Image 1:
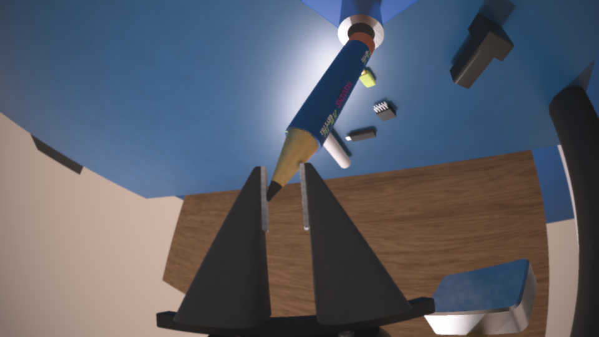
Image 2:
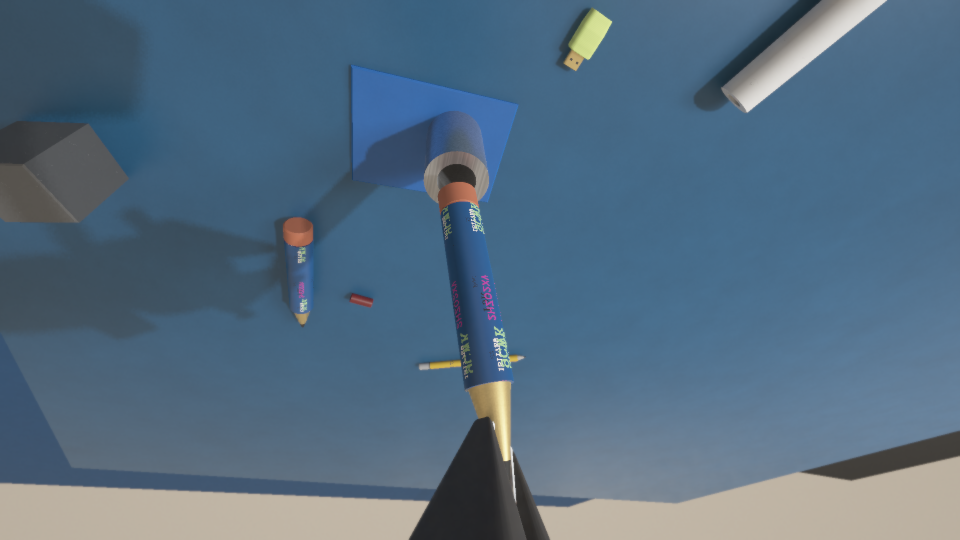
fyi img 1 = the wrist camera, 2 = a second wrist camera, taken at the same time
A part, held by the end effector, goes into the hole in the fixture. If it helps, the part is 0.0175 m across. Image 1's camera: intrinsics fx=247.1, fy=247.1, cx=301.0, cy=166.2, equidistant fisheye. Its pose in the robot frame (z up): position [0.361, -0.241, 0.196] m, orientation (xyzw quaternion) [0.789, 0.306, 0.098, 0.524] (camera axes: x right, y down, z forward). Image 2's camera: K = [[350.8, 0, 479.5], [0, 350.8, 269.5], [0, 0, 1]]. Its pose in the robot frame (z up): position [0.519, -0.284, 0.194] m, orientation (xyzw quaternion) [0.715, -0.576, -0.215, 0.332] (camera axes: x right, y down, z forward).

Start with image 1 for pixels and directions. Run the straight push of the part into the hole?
Not yet. Swing the part's back end 17° right and 4° farther from the camera, pivoting on its leading end. Shift the part 0.9 mm left. Then guide it straight in.

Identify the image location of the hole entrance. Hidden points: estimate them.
(361, 34)

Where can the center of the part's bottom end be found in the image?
(362, 43)

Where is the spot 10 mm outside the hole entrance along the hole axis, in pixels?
(361, 42)

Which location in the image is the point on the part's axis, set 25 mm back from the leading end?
(350, 63)

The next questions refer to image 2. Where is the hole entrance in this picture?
(456, 181)

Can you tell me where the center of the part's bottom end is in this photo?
(456, 193)

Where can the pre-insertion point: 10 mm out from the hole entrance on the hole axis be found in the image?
(457, 193)

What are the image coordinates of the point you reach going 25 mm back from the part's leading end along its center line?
(464, 239)

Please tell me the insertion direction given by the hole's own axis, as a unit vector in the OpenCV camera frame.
[-0.07, -0.72, 0.69]

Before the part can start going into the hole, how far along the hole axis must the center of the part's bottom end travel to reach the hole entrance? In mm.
11.0 mm

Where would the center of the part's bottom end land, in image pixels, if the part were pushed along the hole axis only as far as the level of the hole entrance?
(455, 180)

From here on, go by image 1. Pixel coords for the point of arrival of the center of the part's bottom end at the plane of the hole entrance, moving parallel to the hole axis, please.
(362, 34)

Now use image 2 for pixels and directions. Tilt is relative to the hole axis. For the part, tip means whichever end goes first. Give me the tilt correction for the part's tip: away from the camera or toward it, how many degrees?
Away from the camera, 17°

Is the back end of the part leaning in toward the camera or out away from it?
away
